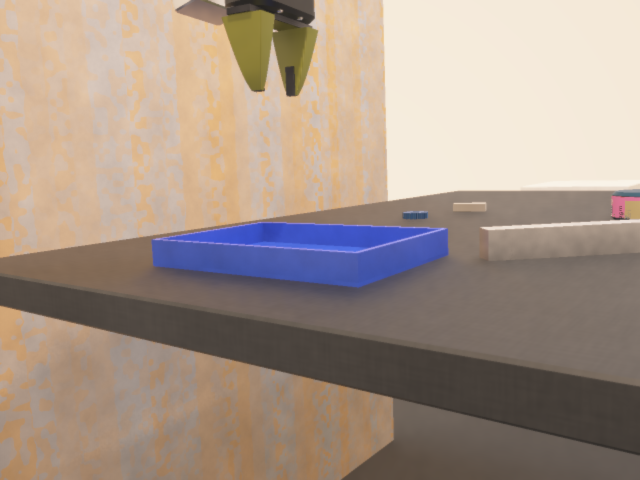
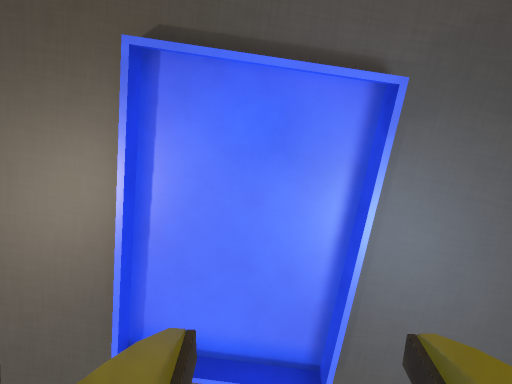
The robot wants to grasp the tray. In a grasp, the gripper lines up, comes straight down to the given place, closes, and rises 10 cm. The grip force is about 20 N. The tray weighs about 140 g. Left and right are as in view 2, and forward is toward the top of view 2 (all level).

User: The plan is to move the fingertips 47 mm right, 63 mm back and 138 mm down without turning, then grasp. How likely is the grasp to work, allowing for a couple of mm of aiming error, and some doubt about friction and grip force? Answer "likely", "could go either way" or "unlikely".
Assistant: likely
